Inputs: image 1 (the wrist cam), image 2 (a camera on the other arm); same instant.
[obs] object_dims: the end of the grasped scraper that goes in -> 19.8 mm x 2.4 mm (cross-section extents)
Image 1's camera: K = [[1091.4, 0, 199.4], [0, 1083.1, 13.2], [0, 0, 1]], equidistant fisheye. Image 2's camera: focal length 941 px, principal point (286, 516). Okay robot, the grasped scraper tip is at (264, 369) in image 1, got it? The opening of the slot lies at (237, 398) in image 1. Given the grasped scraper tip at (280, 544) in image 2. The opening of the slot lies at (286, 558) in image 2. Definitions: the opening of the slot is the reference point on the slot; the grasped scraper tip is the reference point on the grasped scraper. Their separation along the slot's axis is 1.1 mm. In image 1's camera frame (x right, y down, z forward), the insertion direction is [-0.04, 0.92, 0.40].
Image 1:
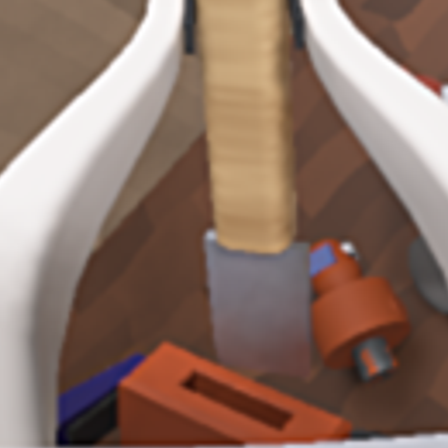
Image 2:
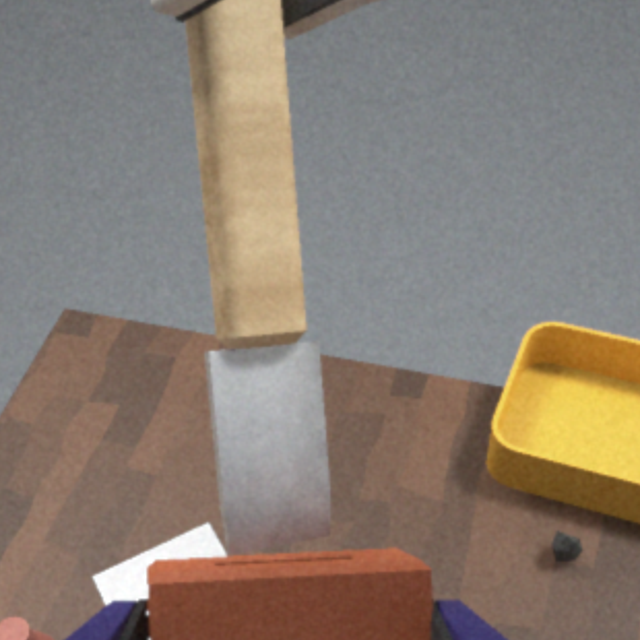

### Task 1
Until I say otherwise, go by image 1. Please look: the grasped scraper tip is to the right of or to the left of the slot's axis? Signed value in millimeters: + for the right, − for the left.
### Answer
4.9

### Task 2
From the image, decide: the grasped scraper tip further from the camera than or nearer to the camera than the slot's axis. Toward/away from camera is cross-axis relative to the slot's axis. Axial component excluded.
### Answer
further

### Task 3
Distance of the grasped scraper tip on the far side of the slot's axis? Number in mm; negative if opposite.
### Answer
8.5

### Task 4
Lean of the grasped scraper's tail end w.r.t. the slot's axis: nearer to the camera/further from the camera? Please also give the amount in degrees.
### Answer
nearer, 2.8 deg

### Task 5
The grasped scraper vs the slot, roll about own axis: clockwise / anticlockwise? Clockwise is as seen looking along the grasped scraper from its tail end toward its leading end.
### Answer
anticlockwise

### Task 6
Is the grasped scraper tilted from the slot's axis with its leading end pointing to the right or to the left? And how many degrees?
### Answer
right, 6.5 deg

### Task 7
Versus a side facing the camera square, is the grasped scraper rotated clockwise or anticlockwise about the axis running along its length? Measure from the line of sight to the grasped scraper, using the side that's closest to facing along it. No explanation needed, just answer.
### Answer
clockwise
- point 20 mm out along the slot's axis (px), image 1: (243, 324)
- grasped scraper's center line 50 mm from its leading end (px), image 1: (252, 172)
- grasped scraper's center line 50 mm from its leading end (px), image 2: (253, 248)
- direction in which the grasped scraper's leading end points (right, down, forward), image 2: [0.08, 0.97, 0.21]
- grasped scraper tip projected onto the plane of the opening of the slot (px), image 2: (280, 550)
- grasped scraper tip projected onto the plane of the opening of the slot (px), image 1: (264, 373)

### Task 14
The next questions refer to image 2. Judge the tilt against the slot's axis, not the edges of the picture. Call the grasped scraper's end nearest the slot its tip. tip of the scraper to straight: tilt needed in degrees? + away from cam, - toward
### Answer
-6.1°

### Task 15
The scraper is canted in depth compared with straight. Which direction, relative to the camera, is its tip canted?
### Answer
Away from the camera
